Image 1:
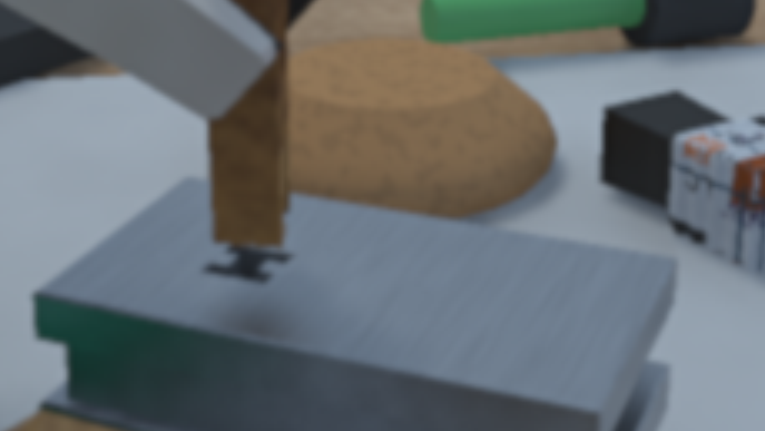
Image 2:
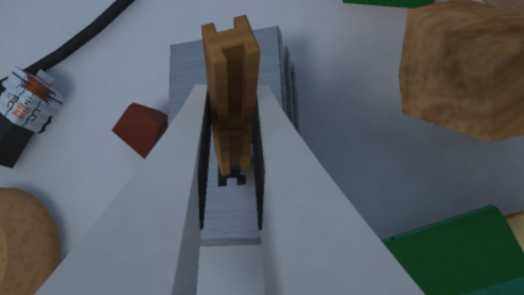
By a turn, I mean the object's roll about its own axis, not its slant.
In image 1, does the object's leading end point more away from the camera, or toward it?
away

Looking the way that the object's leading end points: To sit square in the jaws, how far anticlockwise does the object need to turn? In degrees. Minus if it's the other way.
-17

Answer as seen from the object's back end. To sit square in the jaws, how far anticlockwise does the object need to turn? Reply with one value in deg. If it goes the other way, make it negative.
-17

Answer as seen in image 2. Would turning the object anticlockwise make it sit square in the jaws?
no

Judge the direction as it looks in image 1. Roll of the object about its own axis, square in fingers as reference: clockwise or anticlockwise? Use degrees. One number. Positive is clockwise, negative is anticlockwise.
-17
